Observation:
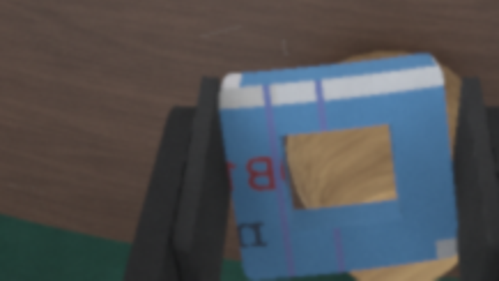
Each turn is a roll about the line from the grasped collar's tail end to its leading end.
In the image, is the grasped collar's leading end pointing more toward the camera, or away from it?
away
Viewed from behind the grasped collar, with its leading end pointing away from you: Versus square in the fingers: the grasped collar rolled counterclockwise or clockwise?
counterclockwise
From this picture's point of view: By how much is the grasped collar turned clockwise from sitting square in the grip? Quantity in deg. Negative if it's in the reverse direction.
-6
